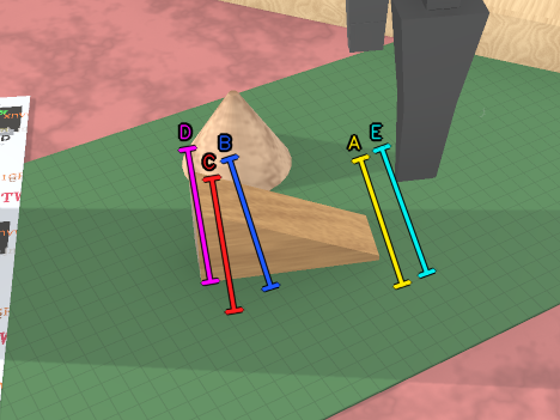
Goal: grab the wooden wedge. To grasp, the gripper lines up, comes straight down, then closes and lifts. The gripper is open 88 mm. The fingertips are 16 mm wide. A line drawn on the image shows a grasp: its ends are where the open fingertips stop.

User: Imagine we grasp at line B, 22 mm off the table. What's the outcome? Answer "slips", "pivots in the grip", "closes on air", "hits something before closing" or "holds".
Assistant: holds
